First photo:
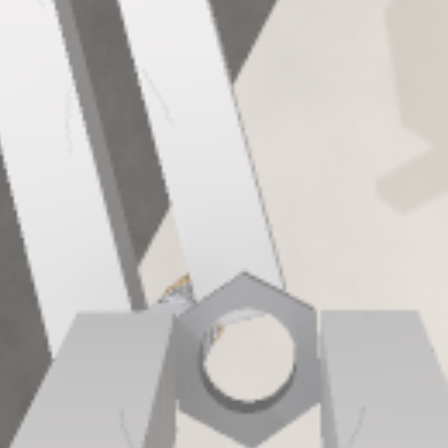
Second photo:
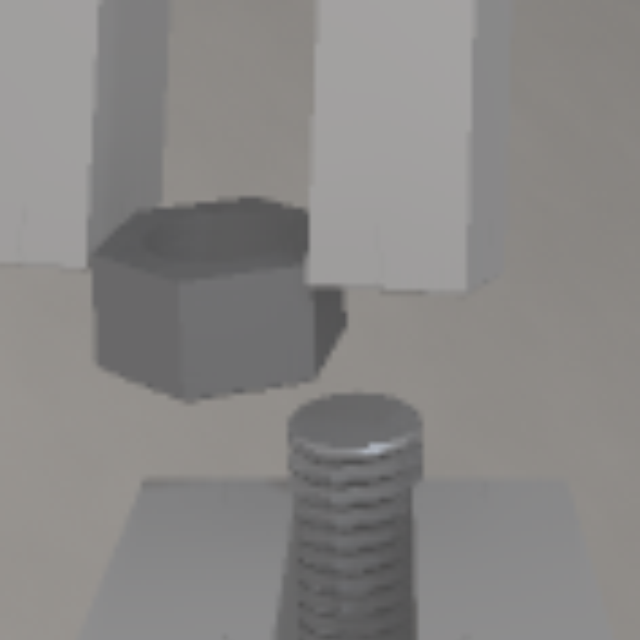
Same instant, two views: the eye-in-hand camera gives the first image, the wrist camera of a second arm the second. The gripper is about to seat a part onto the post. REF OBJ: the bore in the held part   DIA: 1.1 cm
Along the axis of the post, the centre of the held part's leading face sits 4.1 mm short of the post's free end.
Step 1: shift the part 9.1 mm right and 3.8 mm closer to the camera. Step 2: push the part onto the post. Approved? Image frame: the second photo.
Yes. It's already straight, so go ahead.
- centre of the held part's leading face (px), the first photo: [248, 351]
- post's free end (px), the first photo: [168, 342]
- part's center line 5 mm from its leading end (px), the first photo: [248, 356]
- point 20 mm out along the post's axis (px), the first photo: [151, 363]
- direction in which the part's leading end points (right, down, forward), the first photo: [0.00, 0.23, 0.97]
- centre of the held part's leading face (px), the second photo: [224, 350]
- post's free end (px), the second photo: [354, 419]
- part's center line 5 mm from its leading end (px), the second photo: [221, 283]
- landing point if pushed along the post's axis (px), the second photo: [226, 403]
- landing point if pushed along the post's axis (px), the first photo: [249, 347]
